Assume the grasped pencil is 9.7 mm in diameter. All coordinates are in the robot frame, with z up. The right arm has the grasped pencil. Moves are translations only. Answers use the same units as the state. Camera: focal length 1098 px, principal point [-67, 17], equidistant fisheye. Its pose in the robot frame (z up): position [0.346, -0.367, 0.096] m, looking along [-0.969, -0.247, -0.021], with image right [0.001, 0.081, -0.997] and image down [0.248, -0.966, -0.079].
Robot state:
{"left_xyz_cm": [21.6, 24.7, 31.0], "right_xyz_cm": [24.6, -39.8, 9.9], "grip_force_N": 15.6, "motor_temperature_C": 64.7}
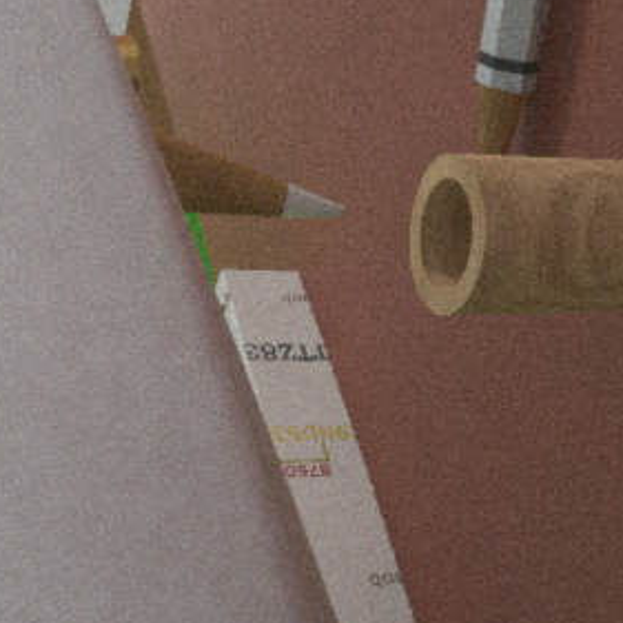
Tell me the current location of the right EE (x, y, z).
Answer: [24.6, -39.8, 9.9]
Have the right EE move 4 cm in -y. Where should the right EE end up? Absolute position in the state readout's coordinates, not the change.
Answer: [24.6, -43.8, 9.9]
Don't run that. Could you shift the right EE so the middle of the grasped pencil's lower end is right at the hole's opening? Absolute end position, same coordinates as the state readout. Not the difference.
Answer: [24.5, -40.0, 8.8]
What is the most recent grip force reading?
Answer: 15.6 N
